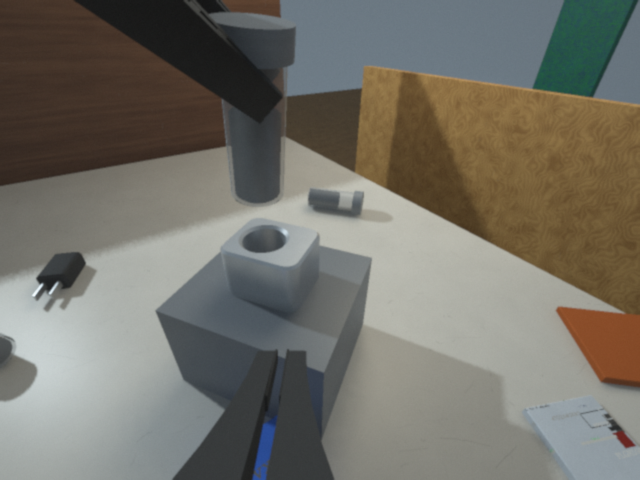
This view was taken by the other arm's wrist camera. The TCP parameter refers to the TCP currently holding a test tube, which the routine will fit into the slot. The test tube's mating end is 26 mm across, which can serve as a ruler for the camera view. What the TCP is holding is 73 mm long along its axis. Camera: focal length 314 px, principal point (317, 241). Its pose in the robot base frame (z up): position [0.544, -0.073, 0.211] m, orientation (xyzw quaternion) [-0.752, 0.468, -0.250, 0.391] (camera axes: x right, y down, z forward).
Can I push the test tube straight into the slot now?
No. Tilt the test tube's top 3.5° left and 8.4° away from the camera, pivoting on its tip. Move the test tube 0.0008 m right and 0.0116 m away from the camera. Then push it straight in.
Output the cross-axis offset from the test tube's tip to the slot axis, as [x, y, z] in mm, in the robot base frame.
[9.8, 6.3, 0.0]
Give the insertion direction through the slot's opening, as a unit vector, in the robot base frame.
[0.00, 0.00, -1.00]
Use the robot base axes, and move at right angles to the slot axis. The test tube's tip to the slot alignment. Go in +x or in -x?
+x
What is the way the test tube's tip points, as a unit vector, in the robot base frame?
[0.08, 0.14, -0.99]
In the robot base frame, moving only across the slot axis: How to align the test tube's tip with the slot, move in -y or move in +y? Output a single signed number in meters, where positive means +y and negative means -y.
0.0063
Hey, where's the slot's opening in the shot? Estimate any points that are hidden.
(264, 238)
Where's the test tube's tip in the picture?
(257, 193)
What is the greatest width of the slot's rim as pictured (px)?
45
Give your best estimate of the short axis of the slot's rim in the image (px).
25
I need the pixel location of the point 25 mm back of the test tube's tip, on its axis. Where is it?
(256, 147)
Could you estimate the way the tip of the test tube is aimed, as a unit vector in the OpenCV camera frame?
[-0.10, 0.74, 0.67]
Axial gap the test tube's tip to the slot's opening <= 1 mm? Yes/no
no
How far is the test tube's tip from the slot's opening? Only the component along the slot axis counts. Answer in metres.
0.0351 m
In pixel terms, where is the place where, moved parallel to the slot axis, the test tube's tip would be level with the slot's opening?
(263, 249)
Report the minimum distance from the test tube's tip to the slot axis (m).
0.0116
